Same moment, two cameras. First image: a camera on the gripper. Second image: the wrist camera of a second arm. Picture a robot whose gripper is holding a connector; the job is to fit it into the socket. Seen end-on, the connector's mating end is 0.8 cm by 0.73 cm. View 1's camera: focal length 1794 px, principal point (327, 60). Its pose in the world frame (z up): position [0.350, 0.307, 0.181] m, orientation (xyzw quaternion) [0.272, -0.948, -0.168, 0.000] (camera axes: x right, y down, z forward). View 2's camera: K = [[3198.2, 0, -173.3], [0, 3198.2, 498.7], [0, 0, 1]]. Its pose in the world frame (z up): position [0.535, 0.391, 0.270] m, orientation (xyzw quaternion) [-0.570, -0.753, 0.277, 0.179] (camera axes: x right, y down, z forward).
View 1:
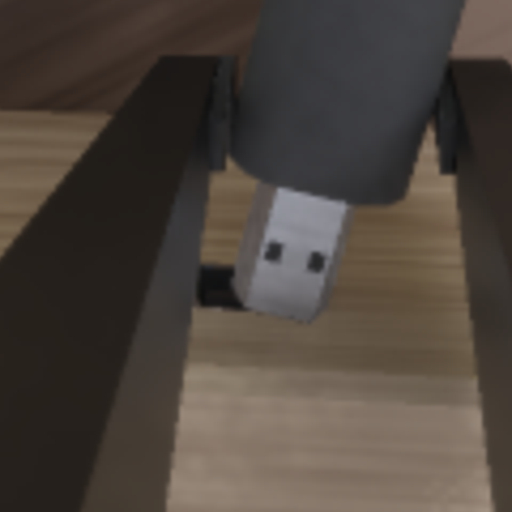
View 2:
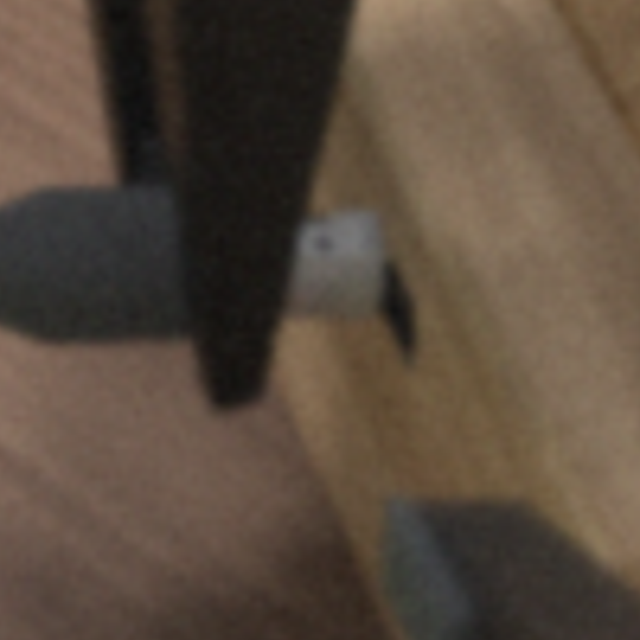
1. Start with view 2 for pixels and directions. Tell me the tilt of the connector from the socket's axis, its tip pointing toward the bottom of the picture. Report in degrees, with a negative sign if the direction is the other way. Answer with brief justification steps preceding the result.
Tip at (378, 261)
30 mm back along its center line: (56, 265)
If it were straight, that would be at (69, 330)
The difference has a component of 66.6 px toward the top of the picture
At about 10.78 px/mm, that's 66.6 / 10.78 = 6.2 mm
Its tail end leans asin(6.2 / 30) = 12° that way, so its tip points toward the bottom of the picture
So: 12
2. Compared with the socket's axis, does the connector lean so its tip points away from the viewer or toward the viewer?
Toward
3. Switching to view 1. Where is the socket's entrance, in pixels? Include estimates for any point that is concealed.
(243, 287)
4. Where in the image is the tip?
(279, 296)
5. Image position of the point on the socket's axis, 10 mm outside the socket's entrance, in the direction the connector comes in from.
(242, 178)
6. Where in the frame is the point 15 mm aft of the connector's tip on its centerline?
(325, 135)
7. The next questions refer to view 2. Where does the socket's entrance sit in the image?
(399, 310)
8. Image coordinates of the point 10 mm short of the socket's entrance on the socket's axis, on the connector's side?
(297, 333)
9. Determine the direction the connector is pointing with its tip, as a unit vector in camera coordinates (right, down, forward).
[1.00, -0.01, -0.02]
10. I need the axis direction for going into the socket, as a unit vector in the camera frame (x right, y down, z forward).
[0.97, -0.22, 0.12]
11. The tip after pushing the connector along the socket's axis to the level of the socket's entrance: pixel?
(389, 259)
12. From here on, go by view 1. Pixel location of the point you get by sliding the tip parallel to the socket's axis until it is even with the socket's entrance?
(279, 308)
